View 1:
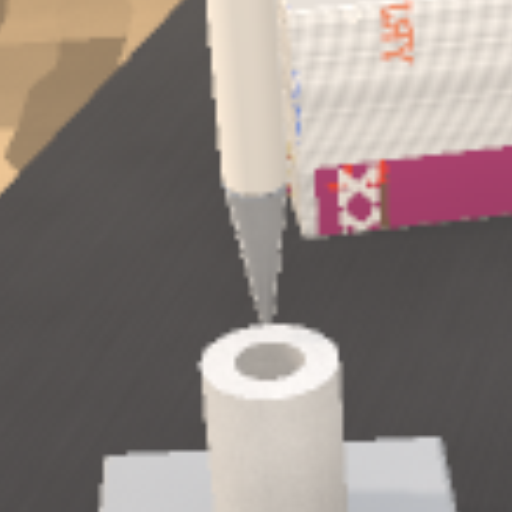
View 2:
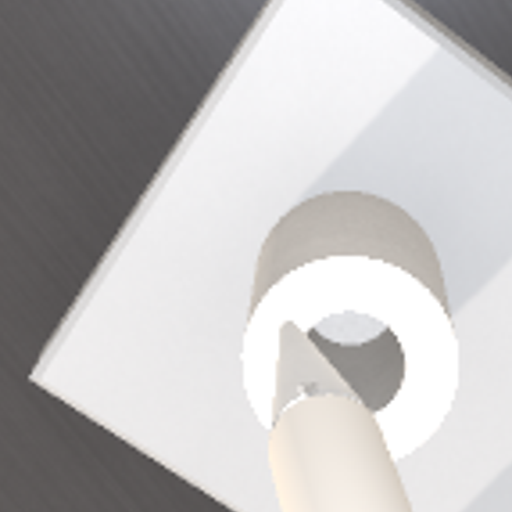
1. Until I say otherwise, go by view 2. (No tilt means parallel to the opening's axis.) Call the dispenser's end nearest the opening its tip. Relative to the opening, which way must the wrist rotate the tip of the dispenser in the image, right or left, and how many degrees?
Right, 7.7 degrees
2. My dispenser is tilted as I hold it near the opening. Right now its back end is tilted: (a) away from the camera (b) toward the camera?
a
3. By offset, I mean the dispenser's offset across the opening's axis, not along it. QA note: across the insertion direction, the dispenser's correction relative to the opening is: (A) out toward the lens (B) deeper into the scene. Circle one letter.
B
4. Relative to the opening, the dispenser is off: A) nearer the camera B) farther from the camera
A
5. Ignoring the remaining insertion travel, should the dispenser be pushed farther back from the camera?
Yes.
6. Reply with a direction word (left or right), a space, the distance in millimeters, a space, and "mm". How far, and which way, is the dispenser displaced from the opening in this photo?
left 6 mm
